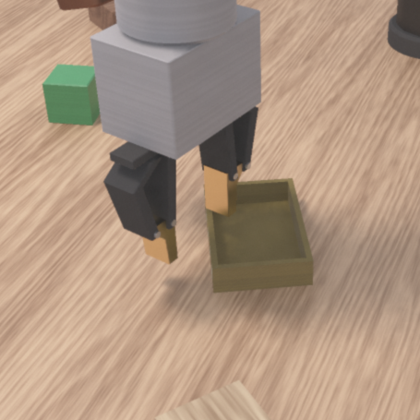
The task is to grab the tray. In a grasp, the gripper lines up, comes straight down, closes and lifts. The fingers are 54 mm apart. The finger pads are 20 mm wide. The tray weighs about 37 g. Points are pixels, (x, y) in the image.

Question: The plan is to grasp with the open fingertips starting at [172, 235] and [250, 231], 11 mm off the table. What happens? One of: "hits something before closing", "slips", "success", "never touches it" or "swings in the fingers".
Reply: success
